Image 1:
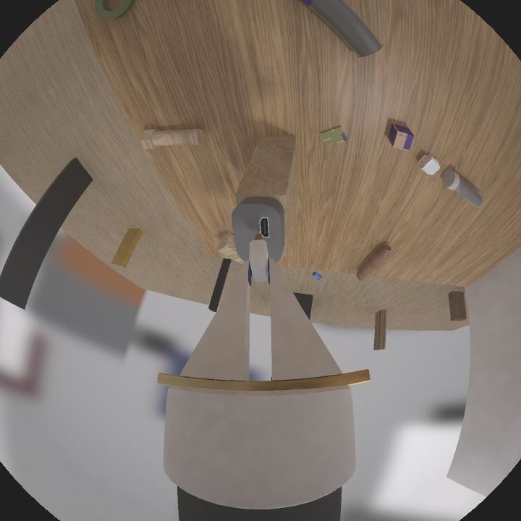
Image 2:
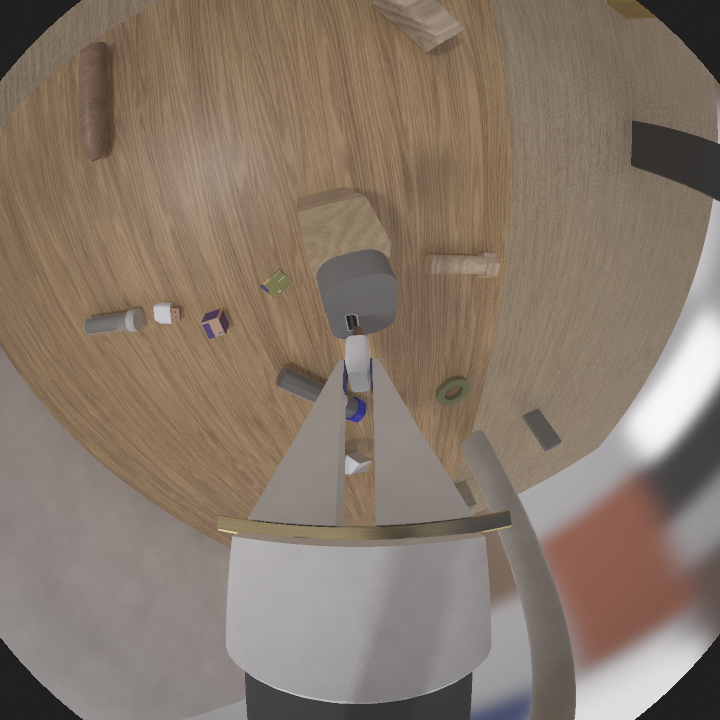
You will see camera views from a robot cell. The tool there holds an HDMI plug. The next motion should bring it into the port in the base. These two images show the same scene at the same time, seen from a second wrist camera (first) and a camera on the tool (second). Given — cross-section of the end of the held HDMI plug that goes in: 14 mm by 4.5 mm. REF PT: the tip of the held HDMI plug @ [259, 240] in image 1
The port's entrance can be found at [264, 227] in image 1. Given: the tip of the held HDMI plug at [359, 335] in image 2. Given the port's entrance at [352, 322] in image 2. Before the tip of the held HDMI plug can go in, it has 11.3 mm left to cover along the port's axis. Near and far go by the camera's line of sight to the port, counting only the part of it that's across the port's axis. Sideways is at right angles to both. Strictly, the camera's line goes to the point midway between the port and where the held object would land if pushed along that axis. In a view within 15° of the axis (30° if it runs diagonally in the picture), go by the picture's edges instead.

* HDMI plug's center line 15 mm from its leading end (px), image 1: [259, 257]
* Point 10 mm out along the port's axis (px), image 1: [260, 234]
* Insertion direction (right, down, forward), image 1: [0.26, -0.58, 0.77]
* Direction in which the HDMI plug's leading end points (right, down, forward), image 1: [0.00, -0.78, 0.63]
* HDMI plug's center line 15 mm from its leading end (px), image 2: [359, 358]
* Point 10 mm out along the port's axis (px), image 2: [357, 338]
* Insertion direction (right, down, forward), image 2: [-0.26, -0.88, 0.40]
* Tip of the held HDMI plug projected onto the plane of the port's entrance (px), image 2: [353, 317]
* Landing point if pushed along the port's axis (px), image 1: [263, 232]

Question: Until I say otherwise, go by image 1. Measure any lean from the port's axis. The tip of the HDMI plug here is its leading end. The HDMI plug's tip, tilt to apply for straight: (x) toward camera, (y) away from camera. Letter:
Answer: y

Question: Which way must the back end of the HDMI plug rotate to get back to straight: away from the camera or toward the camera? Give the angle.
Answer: Toward the camera, 8°

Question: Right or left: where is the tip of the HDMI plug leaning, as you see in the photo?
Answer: left

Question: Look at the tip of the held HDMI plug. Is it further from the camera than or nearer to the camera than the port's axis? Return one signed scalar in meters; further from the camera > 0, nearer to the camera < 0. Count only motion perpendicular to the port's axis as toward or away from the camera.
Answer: 0.0044
